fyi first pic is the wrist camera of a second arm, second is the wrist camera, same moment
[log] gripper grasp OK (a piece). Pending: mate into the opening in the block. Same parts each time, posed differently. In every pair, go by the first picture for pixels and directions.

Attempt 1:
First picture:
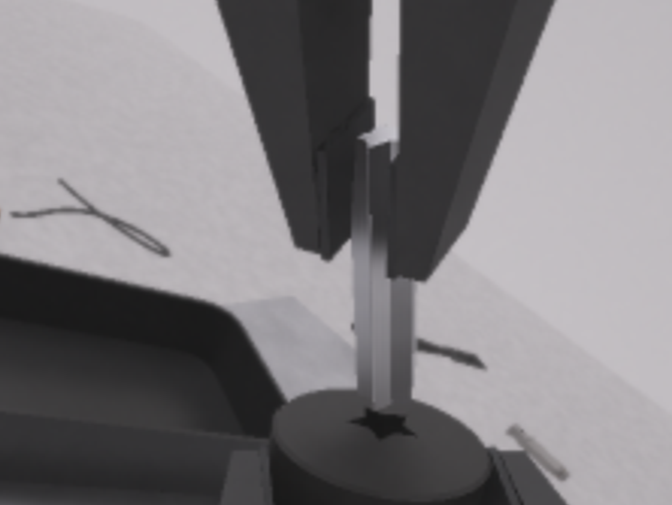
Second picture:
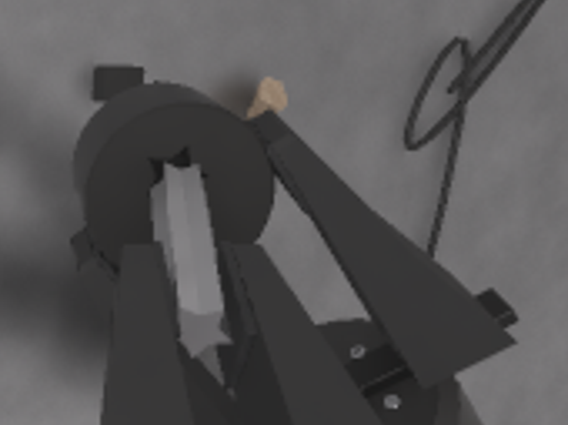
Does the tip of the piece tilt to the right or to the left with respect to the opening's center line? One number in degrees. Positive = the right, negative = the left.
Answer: 11

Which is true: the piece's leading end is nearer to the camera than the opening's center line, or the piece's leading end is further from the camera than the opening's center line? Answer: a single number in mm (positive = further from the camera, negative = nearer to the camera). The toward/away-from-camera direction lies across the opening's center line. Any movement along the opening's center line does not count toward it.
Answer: 1

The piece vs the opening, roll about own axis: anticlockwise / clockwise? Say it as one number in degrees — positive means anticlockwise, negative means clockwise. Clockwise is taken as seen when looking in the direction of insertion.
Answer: -19
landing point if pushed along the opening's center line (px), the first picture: (381, 422)

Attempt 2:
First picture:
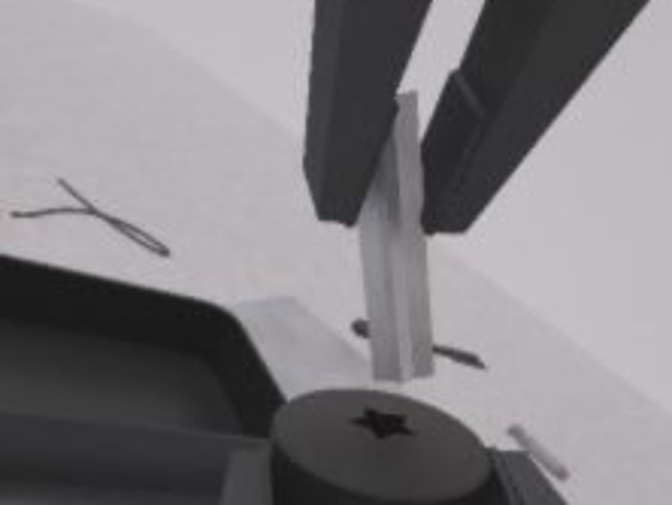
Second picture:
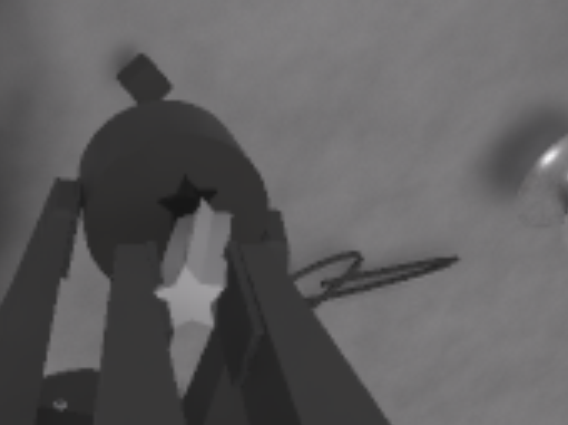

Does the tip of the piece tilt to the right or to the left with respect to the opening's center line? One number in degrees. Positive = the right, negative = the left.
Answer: 17

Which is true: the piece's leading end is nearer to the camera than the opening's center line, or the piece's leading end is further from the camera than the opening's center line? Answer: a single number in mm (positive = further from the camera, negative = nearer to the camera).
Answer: 1

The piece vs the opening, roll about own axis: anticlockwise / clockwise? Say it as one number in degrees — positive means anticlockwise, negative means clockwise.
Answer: 0
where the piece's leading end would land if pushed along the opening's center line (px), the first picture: (391, 423)

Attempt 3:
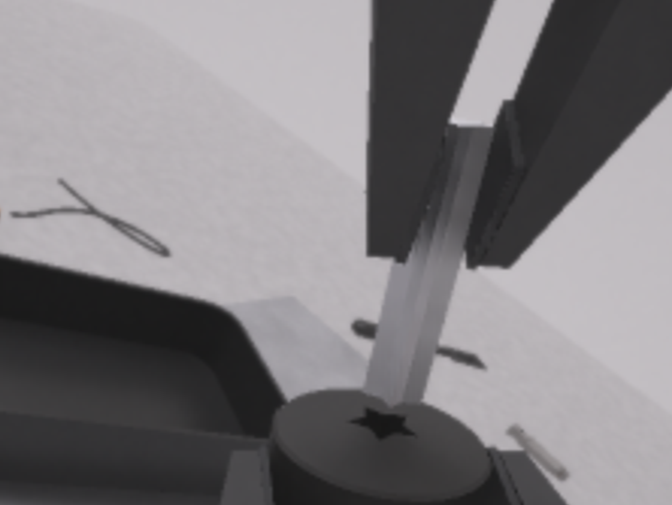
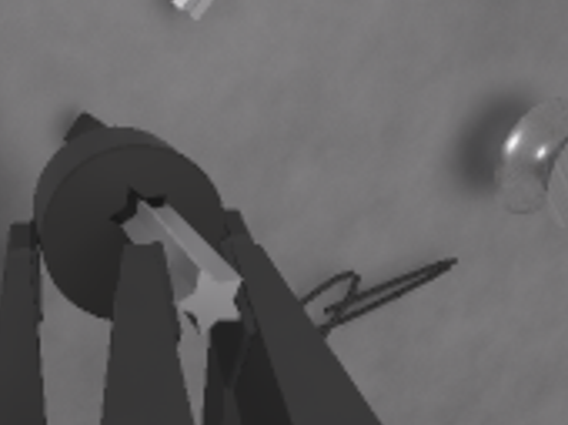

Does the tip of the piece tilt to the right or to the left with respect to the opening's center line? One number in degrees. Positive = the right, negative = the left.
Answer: 0

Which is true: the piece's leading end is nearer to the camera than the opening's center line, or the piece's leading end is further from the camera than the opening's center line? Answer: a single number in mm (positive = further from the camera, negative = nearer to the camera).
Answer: 0

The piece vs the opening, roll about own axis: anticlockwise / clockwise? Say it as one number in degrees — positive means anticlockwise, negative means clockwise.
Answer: 0
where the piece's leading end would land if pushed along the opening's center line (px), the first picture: (385, 423)
